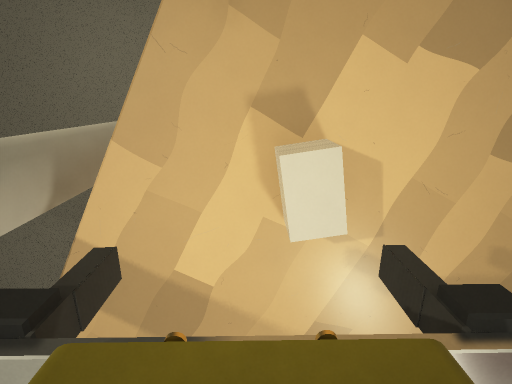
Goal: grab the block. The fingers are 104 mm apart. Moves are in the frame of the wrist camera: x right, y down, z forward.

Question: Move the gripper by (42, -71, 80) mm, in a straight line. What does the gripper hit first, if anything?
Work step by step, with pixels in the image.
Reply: Path of the gripper's tip: (251, 261) to (314, 128)
Height above the table: 132 mm to 35 mm
Nothing is in the way.
Answer: Nothing
